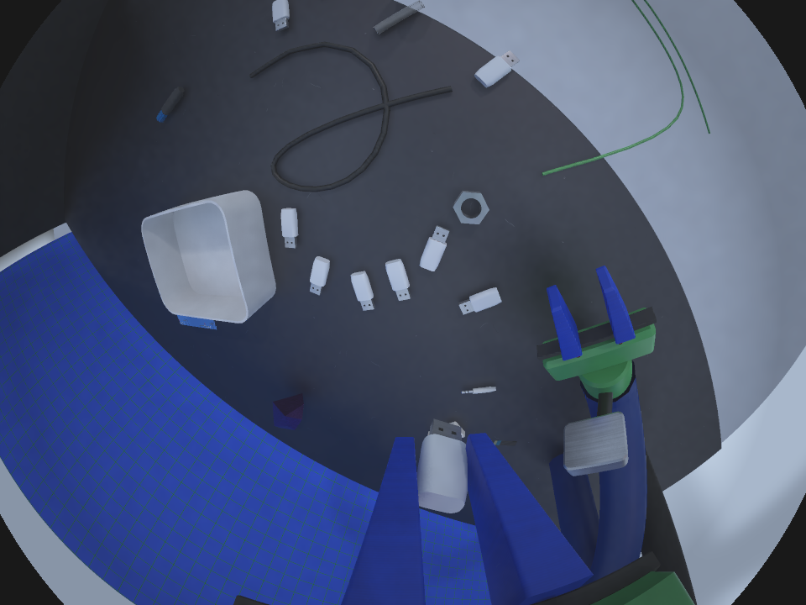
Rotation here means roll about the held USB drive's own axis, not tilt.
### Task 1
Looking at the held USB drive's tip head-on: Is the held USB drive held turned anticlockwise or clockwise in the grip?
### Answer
anticlockwise
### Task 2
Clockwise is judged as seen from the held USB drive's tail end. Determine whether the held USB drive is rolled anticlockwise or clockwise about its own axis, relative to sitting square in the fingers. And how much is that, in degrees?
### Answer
clockwise, 17 deg
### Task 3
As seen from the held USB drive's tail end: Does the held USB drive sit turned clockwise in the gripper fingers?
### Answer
yes
